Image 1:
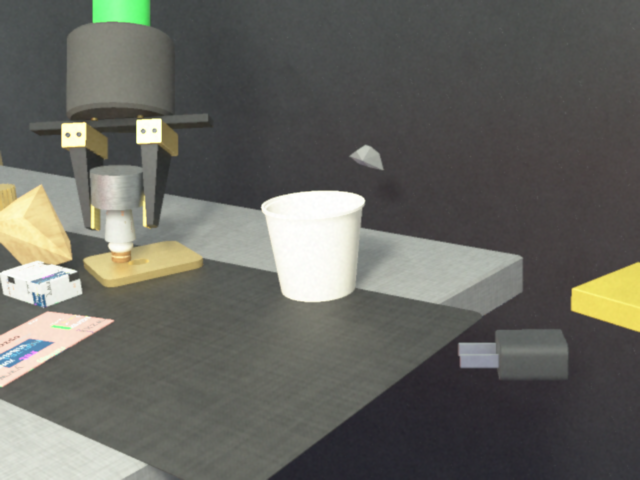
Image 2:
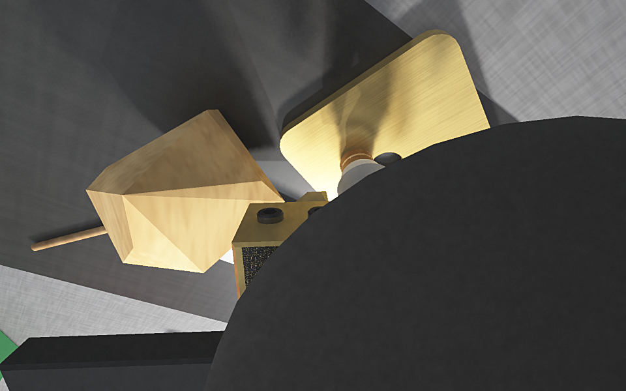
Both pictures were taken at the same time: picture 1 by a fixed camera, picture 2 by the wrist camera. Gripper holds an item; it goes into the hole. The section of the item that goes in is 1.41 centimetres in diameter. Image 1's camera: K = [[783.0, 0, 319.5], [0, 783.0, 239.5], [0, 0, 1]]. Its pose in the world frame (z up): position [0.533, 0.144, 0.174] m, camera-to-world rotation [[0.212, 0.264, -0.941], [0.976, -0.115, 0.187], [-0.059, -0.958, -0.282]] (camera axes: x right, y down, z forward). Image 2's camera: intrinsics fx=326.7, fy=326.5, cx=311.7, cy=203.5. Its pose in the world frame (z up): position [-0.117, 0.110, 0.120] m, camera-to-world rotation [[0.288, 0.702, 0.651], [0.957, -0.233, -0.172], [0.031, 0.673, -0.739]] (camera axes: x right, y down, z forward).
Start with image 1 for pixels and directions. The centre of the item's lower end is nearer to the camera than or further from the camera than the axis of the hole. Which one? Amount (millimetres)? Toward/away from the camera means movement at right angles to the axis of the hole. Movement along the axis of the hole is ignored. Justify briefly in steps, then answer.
Image 1: tip at (121, 260), hole at (138, 261)
Image 2: tip at (355, 162), hole at (386, 167)
Let g be the gap along the axis, d the offset away from image 1's camera, and s the offset to the right in image 1
s ≈ -11.8 mm
In image 1 it looks 2.9 mm out along the axis: 0.96 g + 0.29 d = 2.9
In image 2 it looks -6.1 mm out along the axis: 0.62 g - 0.78 d + 0.05 s = -6.1
Solving: g = 0.7 mm, d = 7.6 mm
Answer: 7.6 mm further

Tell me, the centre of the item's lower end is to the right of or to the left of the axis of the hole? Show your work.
Tip at (121, 260), hole at (138, 261)
Gap along the axis ≈ 0.7 mm
Pushed straight in, it lands at (121, 261)
Its miss has a component of 16.6 px to the left
Scale that way ≈ 1.41 px/mm
Offset = 16.6 / 1.41 = 11.8 mm
Answer: left

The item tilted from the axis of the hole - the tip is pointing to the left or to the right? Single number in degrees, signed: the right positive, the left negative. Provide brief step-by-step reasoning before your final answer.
Tip at (121, 260)
50 mm back along its center line: (118, 193)
If it were straight, that would be at (112, 193)
The difference has a component of 6.0 px to the right
At about 1.44 px/mm, that's 6.0 / 1.44 = 4.2 mm
Its back end leans asin(4.2 / 50) = 5° that way, so its tip points to the left
Answer: -5

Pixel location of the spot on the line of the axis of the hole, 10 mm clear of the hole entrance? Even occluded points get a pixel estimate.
(136, 248)

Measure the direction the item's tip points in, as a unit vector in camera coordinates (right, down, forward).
[-0.03, 0.96, 0.28]

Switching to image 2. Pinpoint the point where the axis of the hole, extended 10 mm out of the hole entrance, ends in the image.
(391, 181)

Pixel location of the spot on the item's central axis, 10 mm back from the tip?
(361, 176)

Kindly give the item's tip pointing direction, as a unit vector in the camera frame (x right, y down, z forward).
[-0.12, -0.66, 0.74]

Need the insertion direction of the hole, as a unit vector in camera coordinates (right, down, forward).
[-0.03, -0.67, 0.74]

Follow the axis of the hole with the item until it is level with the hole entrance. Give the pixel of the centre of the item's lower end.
(355, 161)
